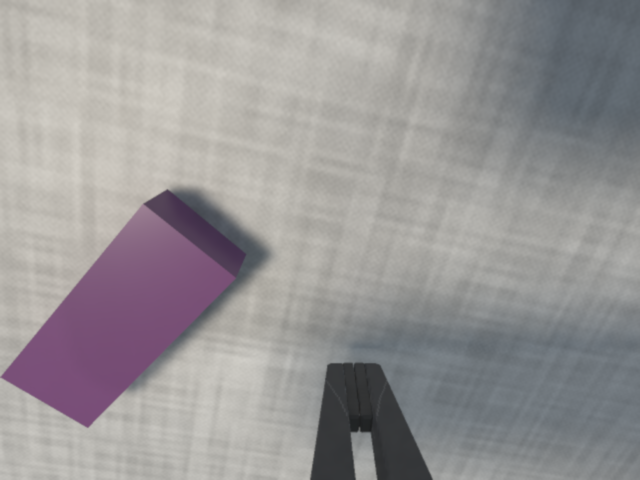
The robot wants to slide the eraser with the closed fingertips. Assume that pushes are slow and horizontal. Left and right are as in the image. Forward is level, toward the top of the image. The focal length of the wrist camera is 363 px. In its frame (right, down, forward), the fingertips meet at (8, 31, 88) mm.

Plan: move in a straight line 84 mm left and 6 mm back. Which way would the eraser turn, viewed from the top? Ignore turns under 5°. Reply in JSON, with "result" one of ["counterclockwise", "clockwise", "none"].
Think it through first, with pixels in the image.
The push goes from (352, 369) to (11, 391).
In the image, it goes mostly left.
The center of mass is at (125, 314). Projected to the push's height, it's at (121, 319).
The push's line passes below the center of mass.
Pushing left, below the center of mass, turns it clockwise.
Answer: {"result": "clockwise"}
